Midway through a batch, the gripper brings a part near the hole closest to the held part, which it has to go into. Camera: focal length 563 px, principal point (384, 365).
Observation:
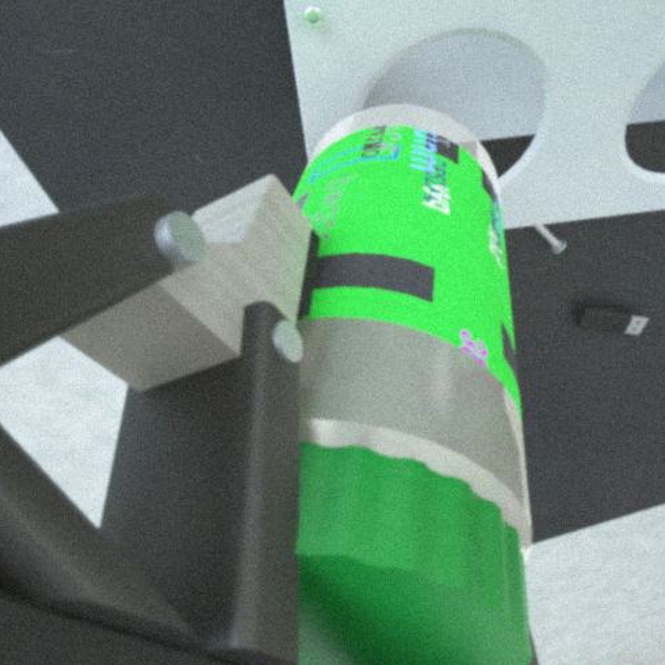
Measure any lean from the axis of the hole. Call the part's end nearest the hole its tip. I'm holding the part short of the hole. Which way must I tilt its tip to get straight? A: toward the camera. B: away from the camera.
A

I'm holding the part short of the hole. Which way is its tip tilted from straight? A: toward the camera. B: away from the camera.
B

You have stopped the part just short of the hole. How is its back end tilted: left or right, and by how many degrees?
Left, 9°

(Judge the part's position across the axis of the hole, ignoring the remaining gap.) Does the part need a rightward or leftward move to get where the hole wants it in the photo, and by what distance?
Rightward, 17.0 mm

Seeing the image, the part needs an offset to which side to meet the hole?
The right
